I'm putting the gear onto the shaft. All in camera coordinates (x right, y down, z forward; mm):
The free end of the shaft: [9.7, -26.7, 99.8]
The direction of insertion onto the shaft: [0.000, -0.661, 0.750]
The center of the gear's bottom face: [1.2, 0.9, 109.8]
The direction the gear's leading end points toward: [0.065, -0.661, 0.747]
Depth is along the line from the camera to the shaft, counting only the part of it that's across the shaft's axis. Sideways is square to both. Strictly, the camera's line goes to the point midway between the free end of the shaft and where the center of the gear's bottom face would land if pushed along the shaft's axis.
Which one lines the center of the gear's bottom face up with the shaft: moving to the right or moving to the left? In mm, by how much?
10.9 mm right
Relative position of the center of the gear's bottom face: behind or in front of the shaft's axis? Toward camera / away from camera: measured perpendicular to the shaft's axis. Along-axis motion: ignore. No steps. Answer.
Behind
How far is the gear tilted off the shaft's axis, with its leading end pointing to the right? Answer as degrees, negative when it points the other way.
4
